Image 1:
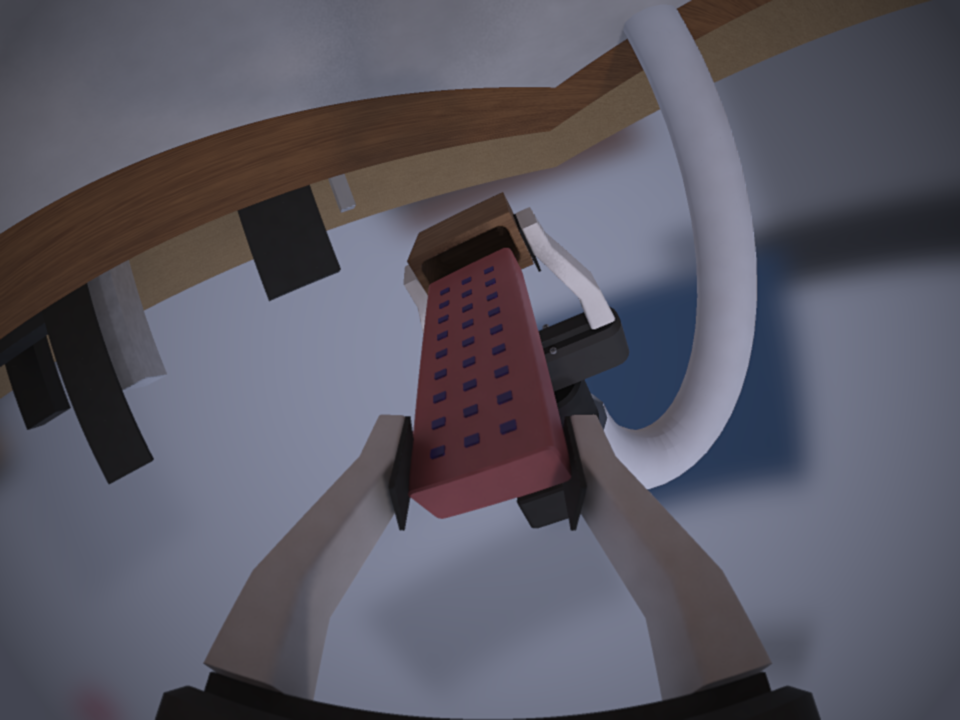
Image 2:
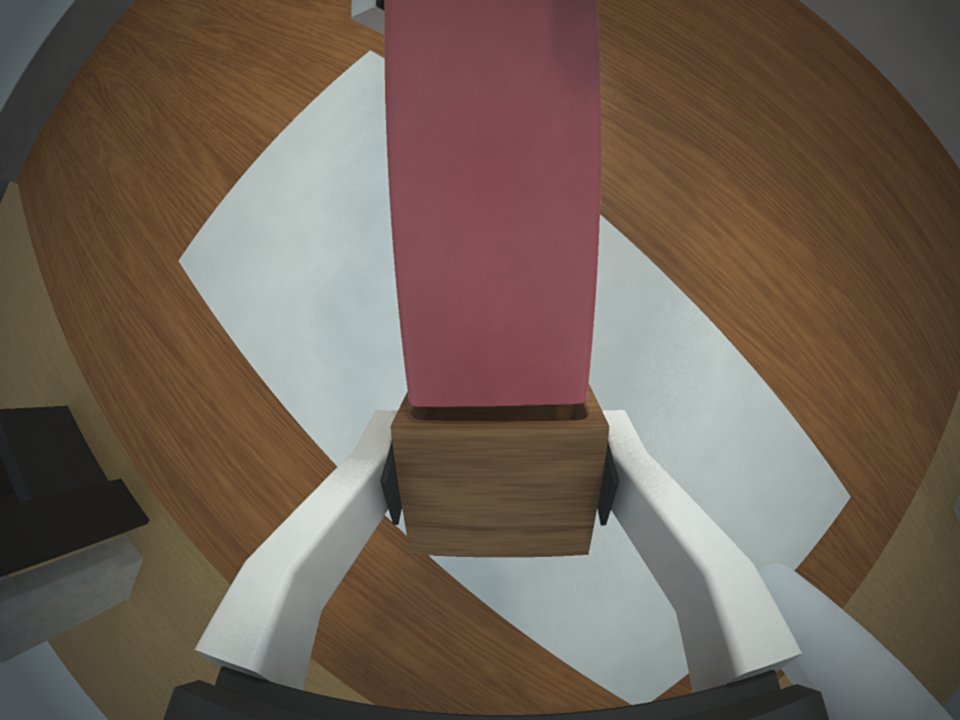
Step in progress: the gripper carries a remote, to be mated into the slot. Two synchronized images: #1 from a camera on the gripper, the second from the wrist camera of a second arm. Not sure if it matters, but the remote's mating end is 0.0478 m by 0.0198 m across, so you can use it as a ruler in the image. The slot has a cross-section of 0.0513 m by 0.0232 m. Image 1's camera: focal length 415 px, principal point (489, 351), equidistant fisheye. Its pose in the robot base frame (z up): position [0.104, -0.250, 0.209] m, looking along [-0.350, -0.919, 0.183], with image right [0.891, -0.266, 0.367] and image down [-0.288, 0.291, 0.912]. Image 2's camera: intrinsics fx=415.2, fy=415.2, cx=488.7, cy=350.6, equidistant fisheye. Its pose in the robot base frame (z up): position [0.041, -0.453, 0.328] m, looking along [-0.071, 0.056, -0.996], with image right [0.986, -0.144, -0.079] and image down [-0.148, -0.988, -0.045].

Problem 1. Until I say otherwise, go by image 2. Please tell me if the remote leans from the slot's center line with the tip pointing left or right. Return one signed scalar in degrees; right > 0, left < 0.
1

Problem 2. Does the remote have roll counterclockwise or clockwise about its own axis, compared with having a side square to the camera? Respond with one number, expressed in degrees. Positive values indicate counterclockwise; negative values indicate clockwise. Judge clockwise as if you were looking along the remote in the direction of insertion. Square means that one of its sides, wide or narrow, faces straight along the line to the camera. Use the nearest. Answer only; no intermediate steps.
1

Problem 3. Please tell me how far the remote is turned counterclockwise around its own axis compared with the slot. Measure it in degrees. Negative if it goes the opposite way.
1

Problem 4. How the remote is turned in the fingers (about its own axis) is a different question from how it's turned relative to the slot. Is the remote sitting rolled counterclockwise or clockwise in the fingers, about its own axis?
counterclockwise

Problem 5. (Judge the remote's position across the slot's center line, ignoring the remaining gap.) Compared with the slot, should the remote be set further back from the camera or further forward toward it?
Further back

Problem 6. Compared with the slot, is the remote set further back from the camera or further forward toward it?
Further forward

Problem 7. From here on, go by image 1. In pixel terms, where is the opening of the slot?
(470, 262)

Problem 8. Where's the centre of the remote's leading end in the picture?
(475, 280)

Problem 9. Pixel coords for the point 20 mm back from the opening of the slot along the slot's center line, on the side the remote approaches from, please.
(469, 277)

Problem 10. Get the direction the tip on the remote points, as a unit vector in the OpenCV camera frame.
[-0.06, -0.62, 0.78]

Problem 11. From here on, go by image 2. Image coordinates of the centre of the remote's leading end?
(497, 389)

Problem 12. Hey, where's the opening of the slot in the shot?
(500, 401)

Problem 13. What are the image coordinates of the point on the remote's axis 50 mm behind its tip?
(495, 205)

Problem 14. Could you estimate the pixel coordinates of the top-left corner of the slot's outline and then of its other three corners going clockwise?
(423, 386), (577, 386), (590, 419), (409, 419)

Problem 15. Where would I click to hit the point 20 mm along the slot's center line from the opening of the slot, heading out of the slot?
(500, 339)

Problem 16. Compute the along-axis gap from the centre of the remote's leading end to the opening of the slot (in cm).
0.77 cm

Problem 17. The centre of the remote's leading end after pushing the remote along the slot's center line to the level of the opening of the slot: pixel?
(497, 413)

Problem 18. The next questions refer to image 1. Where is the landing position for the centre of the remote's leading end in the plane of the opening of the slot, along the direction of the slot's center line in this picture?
(475, 274)
